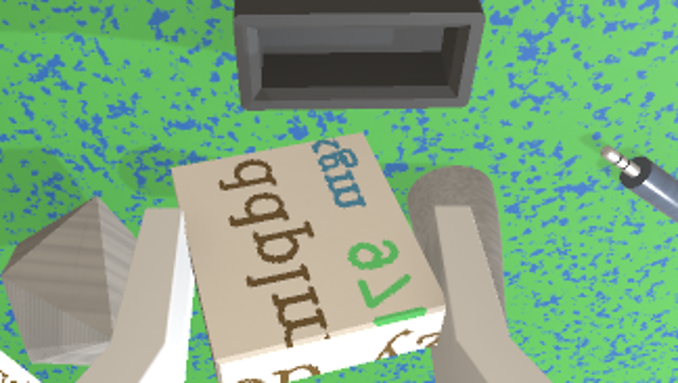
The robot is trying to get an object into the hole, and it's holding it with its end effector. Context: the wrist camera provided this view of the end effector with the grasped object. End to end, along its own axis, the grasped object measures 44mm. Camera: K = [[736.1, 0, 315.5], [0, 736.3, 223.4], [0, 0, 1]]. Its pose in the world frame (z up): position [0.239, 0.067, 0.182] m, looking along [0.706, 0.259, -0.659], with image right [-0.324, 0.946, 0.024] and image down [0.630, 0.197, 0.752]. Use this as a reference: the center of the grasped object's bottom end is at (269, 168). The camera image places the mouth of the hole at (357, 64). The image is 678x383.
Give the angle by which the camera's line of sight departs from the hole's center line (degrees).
36.8
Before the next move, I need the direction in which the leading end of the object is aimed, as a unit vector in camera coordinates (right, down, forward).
[-0.28, -0.72, 0.64]
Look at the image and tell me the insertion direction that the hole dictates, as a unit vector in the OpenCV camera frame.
[-0.02, -0.75, 0.66]
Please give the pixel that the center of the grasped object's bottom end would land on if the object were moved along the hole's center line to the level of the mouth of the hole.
(271, 92)
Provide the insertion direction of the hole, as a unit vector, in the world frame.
[0.00, 0.00, -1.00]
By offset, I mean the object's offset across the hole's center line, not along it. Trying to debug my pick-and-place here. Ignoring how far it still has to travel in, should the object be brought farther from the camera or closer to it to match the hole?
Closer
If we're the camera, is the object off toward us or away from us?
away from us
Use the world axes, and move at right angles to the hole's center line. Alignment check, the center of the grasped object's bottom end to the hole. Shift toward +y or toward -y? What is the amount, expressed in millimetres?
15.2 mm +y
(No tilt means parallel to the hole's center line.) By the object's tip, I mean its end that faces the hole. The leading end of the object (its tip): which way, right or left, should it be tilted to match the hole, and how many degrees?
Right, 14.8°
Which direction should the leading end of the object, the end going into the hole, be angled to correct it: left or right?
right
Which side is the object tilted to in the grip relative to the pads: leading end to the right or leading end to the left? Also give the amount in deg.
14.8° left
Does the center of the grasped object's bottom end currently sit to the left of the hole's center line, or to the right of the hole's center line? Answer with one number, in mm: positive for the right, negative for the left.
-18.7
